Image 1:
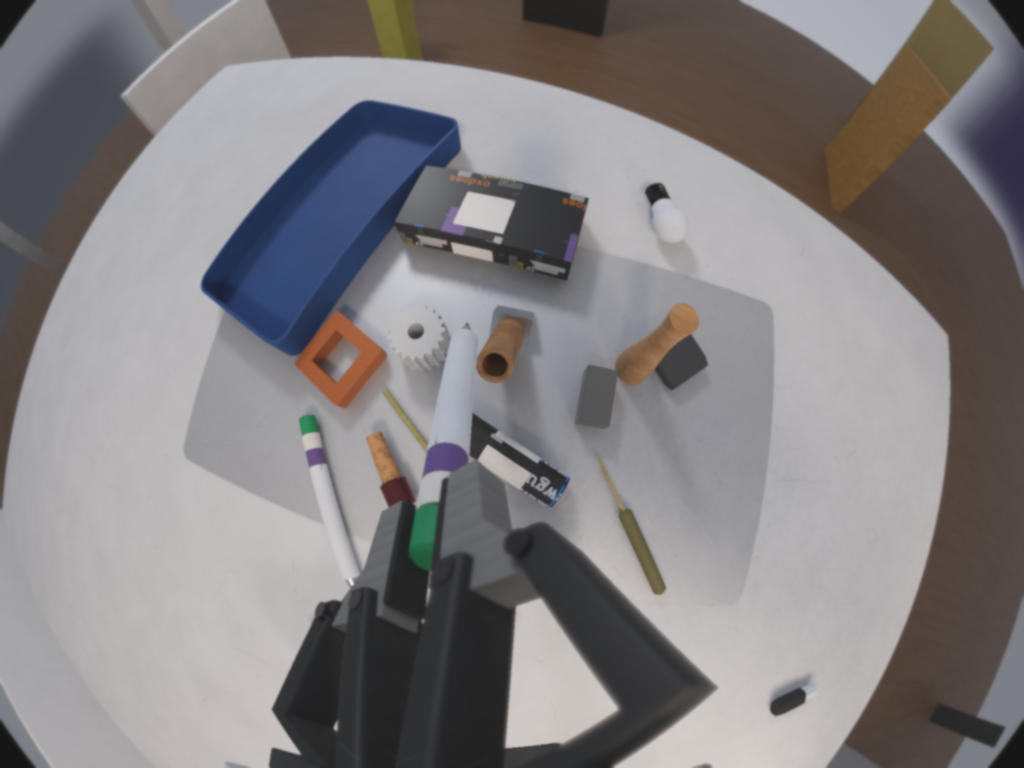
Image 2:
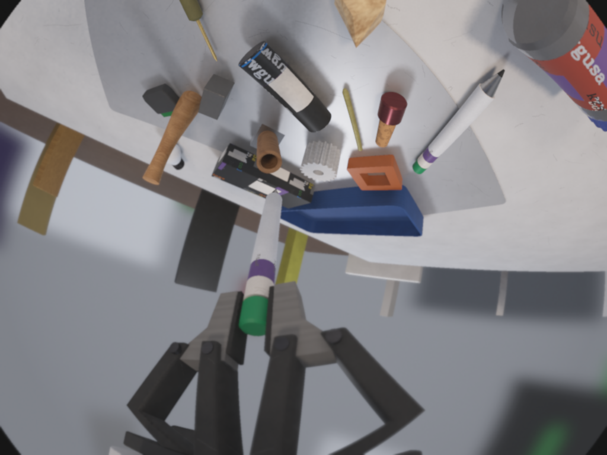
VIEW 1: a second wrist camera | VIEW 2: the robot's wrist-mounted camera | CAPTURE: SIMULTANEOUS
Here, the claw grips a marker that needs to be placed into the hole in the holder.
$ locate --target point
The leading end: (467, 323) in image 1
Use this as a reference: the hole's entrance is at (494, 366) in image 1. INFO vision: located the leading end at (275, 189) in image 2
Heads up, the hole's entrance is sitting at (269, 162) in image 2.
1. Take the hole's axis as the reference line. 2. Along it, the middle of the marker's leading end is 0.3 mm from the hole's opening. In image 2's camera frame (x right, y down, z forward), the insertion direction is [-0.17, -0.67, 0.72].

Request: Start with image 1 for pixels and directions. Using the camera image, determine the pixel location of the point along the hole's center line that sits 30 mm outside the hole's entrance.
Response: (480, 394)
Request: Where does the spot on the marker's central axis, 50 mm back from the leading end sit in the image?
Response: (458, 380)
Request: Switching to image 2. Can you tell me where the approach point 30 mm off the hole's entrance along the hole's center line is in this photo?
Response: (271, 183)
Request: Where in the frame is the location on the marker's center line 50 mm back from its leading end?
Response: (269, 222)
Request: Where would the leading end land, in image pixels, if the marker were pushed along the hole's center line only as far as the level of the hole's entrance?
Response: (275, 189)
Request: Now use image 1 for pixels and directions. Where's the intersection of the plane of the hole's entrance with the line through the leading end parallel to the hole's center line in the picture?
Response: (467, 323)
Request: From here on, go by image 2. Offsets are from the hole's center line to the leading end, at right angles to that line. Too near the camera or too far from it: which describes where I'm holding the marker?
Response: Too far from it.
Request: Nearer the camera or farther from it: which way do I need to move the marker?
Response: Nearer the camera.
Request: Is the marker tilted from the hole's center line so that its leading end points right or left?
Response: Right
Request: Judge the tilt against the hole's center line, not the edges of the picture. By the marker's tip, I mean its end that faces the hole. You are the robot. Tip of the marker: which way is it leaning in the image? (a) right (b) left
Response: a
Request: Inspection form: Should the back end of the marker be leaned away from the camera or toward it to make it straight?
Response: The back end should be leaned 10° away from the camera.
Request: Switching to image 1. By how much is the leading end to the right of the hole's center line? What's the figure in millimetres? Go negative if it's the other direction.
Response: -12.4
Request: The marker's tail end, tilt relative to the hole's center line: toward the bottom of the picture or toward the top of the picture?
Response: Down
